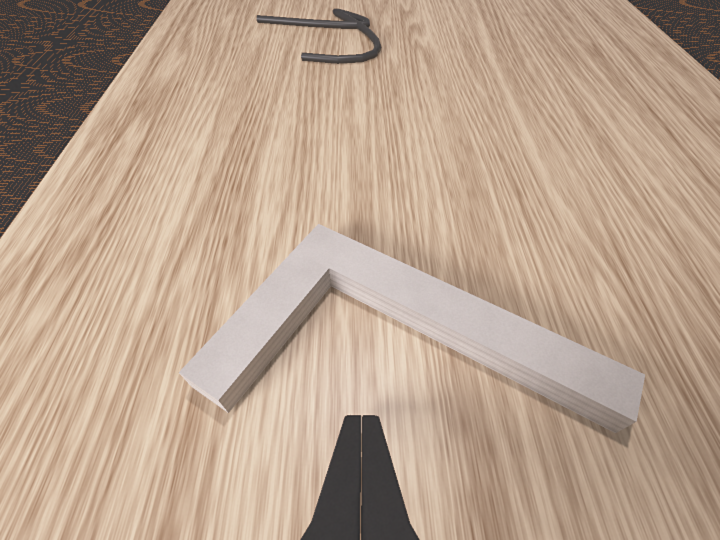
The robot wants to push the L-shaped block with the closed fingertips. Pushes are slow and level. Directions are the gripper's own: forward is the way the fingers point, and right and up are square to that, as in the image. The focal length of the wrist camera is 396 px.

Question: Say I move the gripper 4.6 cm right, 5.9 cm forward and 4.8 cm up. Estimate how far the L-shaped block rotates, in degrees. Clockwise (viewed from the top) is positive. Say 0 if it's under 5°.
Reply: -20

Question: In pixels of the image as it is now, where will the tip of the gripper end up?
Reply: (454, 269)
